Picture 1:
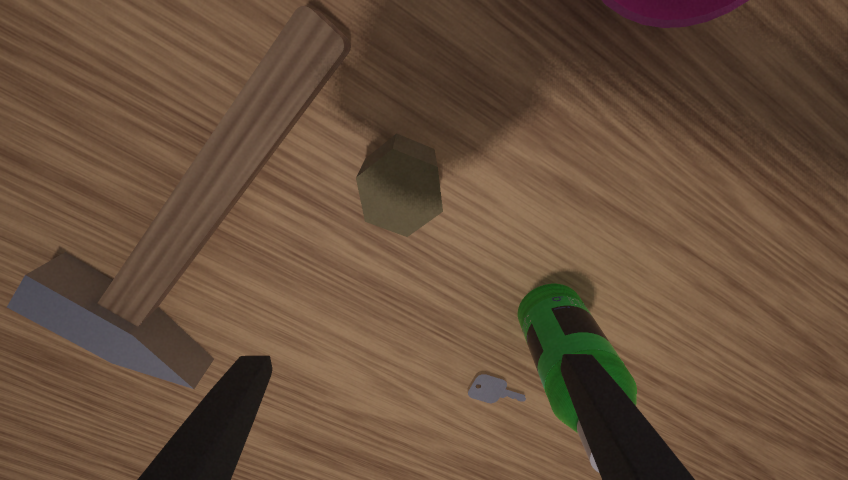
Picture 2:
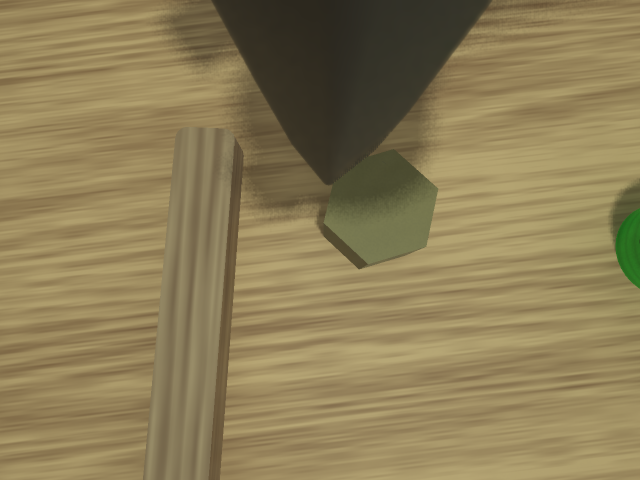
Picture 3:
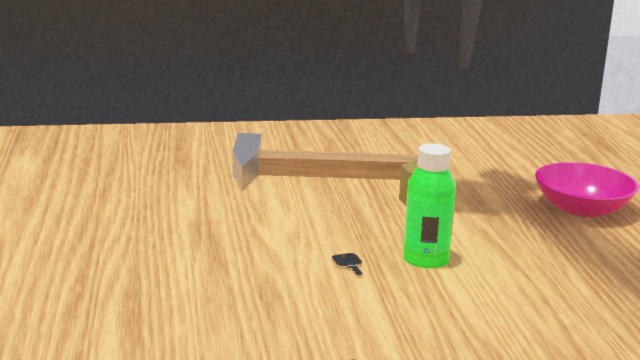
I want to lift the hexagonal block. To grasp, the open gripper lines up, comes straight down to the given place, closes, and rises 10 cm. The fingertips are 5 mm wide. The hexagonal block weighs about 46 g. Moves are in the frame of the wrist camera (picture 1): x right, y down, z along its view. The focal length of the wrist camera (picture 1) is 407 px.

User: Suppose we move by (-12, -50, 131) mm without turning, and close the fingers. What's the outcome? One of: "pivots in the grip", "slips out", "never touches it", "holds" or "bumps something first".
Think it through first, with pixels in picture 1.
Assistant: Open fingertips: (339, 198) and (458, 198)
Their height above the table: 14 mm
Way in: clear.
The fingers overlap it by 25 mm from their tips.
Width at the pads: 39 mm
Once gripped, the pads press on it head-on.
Weight: about 46 g
Center of mass: (401, 183), 10 mm horizontally from the middle of where it's gripped
The pads can hold that.
Answer: holds
